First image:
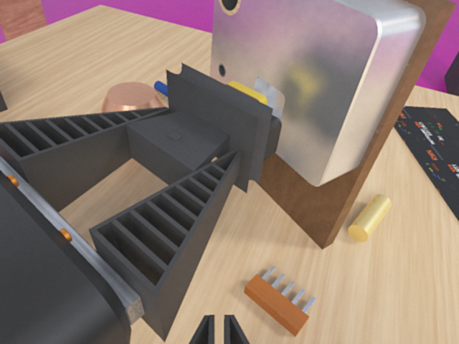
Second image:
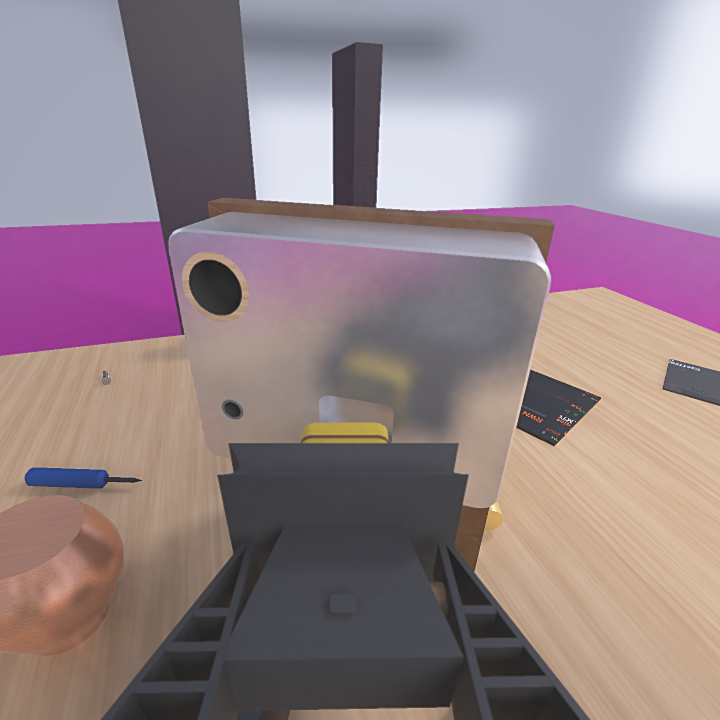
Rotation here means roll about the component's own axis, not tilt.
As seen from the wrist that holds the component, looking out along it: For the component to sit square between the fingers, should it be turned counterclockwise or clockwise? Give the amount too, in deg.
0 deg

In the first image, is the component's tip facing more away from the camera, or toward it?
away
